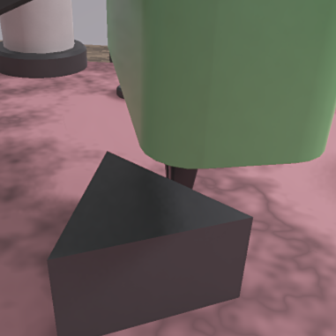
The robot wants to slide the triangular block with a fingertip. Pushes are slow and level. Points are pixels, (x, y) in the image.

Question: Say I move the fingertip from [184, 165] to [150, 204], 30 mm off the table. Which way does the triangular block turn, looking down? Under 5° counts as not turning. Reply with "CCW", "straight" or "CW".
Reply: straight
